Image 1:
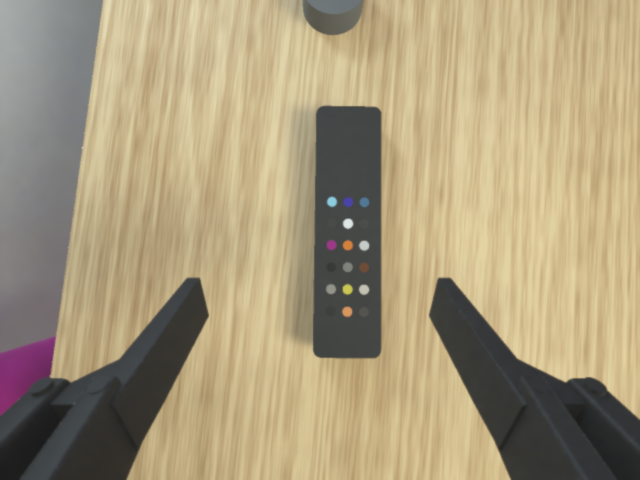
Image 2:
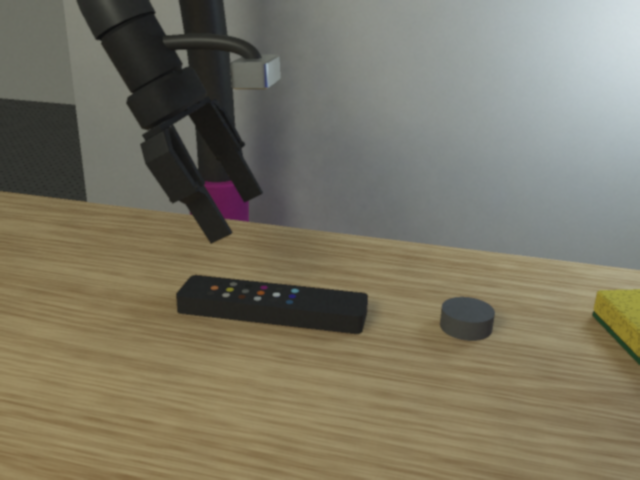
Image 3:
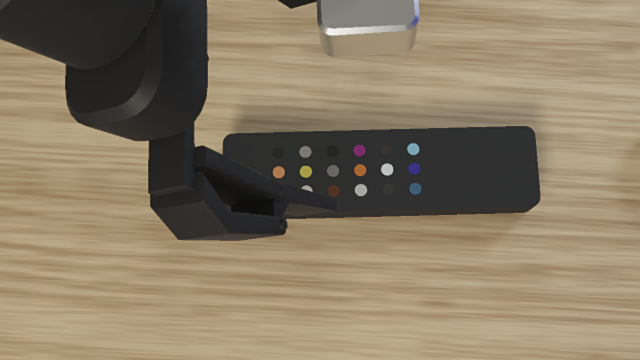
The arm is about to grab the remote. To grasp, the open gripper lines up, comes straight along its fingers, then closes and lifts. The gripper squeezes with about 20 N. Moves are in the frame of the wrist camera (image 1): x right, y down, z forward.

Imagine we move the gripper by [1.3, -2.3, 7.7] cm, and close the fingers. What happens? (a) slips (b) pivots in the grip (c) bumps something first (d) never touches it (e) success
e
